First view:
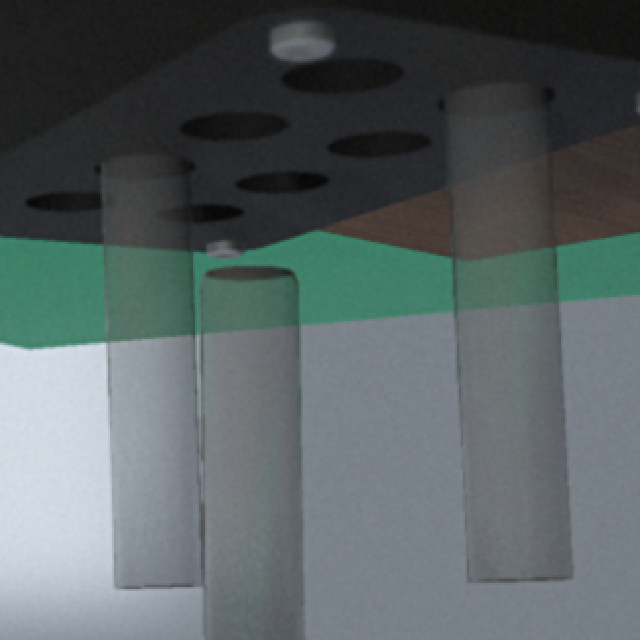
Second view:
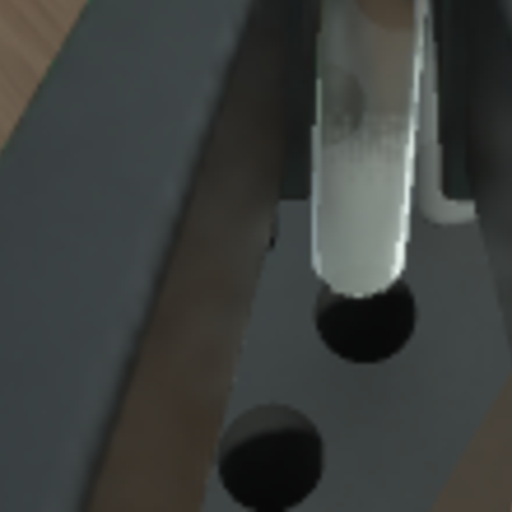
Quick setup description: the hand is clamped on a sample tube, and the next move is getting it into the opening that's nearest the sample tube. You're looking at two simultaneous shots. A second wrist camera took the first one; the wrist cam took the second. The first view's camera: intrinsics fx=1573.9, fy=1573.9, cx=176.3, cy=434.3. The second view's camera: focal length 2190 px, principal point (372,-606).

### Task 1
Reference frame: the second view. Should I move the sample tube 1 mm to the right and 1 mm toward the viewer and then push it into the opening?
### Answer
Not yet. That move goes the wrong way. Move the sample tube 1 mm to the right and 1 mm away from the viewer. Then guide it straight in.
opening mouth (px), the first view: (234,127)
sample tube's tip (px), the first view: (248,273)
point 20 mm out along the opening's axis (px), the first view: (242,350)
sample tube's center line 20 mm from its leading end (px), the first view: (252,501)
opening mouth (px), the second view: (365,312)
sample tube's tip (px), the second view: (357,255)
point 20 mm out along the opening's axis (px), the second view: (366,208)
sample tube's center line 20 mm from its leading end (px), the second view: (363,142)
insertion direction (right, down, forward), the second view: [-0.01, 0.75, 0.66]
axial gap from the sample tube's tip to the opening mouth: 13 mm
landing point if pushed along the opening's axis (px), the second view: (357,324)
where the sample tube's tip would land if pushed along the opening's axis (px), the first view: (243,123)
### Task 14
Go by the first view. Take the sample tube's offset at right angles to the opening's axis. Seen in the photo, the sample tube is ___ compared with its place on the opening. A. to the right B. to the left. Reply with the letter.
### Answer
A
